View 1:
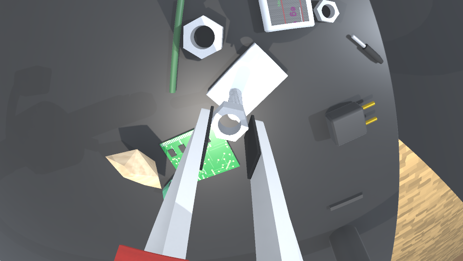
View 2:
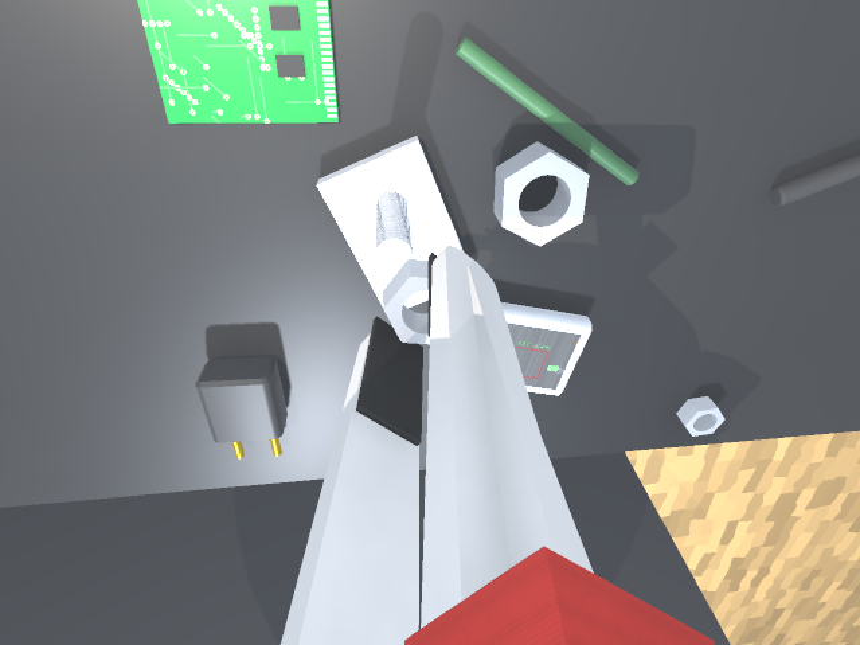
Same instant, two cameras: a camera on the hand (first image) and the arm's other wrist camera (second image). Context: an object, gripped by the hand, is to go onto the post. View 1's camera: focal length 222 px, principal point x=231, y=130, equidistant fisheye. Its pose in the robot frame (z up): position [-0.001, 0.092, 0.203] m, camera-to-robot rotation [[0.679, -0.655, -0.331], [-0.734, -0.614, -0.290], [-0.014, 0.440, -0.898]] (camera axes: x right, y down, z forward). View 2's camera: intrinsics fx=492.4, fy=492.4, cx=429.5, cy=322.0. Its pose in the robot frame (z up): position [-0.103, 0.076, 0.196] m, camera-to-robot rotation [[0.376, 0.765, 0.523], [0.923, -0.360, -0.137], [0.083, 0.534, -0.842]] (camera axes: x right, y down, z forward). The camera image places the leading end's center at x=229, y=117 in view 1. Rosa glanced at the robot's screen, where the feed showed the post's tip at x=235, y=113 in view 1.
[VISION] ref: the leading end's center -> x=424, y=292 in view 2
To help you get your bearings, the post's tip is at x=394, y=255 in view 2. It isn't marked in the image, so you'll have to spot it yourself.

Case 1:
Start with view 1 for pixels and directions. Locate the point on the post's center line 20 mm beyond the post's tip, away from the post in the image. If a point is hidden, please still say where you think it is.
x=235, y=124
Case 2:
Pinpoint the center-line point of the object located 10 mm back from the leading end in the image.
x=229, y=124
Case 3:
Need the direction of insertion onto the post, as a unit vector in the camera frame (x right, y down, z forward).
[0.01, -0.44, 0.90]
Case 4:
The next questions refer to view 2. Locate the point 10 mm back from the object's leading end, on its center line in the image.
x=427, y=312
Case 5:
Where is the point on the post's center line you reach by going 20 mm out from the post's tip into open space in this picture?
x=395, y=286
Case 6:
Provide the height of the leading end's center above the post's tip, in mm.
24.8 mm
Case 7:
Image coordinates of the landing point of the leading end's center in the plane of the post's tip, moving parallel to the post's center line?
x=418, y=254
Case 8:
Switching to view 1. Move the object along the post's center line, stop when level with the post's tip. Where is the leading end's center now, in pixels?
x=230, y=103
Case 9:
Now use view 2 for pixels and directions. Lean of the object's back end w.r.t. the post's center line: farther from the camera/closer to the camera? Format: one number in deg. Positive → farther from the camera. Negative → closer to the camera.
0.0
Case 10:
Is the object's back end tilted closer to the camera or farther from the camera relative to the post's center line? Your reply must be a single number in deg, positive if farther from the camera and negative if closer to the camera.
0.0
